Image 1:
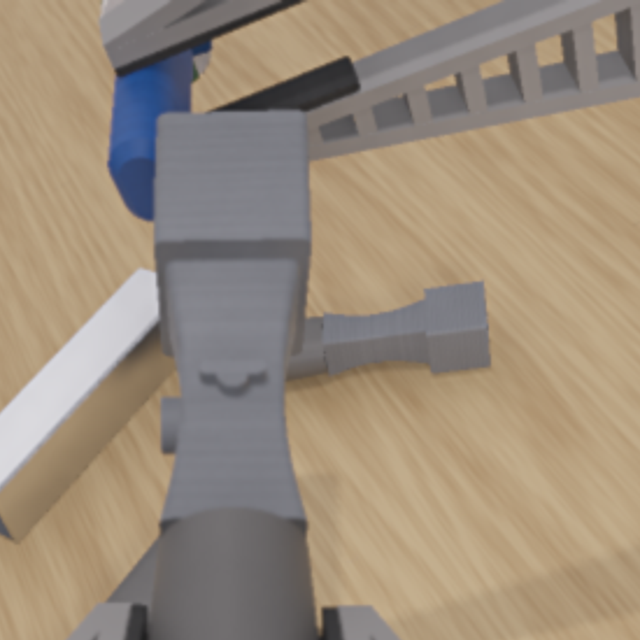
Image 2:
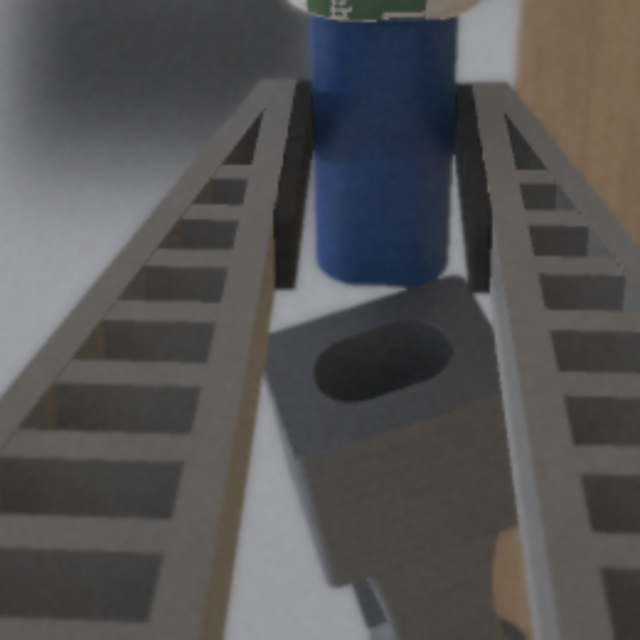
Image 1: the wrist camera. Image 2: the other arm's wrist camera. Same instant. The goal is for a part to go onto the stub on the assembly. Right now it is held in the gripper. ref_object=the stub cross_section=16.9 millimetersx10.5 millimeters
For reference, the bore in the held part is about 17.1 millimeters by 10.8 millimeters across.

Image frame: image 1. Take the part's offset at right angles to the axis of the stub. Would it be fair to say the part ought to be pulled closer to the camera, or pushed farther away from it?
pushed
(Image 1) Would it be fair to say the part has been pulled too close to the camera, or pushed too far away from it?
pulled
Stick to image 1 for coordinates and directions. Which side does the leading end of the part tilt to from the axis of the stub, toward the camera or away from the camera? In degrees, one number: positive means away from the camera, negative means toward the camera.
-9
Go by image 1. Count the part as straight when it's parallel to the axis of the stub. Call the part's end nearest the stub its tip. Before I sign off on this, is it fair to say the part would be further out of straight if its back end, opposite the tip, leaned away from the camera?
Yes
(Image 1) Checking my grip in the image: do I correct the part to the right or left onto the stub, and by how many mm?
Left, 12.9 mm
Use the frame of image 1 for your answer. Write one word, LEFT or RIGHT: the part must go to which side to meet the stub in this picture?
LEFT
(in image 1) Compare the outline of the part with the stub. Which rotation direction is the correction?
Counterclockwise
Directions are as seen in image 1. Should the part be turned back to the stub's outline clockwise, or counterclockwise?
counterclockwise
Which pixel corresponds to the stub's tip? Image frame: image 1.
[147, 190]
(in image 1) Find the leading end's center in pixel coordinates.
[231, 178]
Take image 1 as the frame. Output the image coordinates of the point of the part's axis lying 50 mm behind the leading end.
[232, 466]
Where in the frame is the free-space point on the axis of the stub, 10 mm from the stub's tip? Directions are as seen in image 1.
[145, 233]
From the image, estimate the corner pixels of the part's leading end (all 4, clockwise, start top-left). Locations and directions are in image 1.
[156, 111], [308, 108], [298, 236], [165, 238]
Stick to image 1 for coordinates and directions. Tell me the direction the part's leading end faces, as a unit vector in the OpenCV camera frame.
[0.02, -0.91, 0.42]
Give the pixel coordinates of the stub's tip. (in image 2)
[382, 270]
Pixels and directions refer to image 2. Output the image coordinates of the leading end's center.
[382, 359]
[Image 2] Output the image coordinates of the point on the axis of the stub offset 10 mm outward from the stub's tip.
[381, 330]
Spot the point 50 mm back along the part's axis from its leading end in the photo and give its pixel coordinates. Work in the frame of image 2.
[436, 618]
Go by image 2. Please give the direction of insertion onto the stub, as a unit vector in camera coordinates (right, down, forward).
[-0.02, -0.87, -0.50]
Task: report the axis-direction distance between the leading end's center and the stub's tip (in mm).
2.4 mm
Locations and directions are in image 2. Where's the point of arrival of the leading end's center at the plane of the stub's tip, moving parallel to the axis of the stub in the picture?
[383, 344]
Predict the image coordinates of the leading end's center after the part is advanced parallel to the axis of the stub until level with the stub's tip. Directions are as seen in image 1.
[231, 167]
